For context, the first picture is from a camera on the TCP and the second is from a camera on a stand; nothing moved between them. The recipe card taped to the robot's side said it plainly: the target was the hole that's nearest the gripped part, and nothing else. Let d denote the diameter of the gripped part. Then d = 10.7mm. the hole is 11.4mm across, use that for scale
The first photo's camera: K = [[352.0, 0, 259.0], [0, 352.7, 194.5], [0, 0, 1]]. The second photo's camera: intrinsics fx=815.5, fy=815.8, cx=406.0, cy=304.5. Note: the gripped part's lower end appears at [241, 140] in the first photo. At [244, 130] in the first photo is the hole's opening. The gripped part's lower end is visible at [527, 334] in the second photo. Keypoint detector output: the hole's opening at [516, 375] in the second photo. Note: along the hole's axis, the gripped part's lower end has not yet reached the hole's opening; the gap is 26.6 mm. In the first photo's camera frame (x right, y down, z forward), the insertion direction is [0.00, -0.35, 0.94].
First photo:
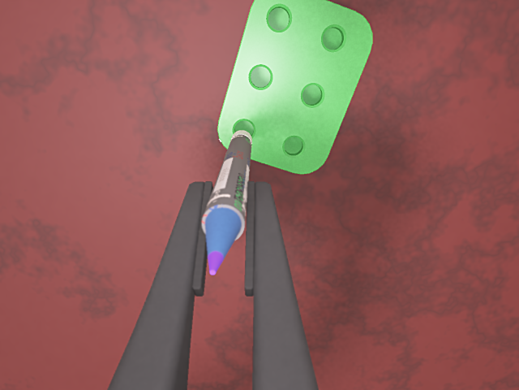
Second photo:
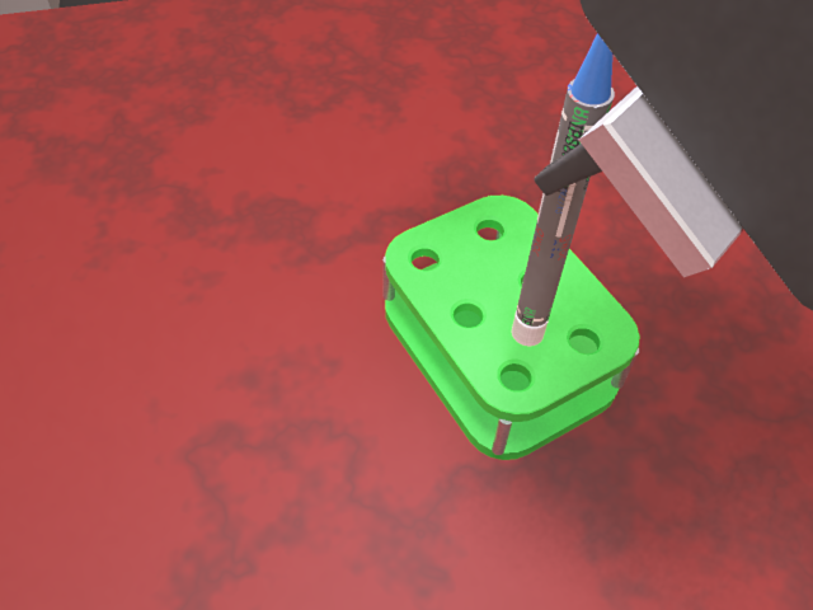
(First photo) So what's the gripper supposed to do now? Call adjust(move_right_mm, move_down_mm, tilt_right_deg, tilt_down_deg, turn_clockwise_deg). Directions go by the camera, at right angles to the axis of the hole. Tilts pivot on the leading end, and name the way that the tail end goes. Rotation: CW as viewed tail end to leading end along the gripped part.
adjust(0.0, -0.2, 0, 0, 0)

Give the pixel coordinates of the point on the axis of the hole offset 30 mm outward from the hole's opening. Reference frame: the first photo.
[241, 141]

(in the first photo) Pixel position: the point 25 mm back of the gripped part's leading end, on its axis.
[239, 151]

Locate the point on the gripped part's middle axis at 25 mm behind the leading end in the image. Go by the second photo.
[539, 288]

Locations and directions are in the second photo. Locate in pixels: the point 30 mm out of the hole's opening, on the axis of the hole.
[528, 328]

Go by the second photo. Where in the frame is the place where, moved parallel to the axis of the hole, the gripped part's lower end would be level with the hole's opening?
[516, 375]

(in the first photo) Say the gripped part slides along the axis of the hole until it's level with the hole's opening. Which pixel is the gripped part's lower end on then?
[244, 130]

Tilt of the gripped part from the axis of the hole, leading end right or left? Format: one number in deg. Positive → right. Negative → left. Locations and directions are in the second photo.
0
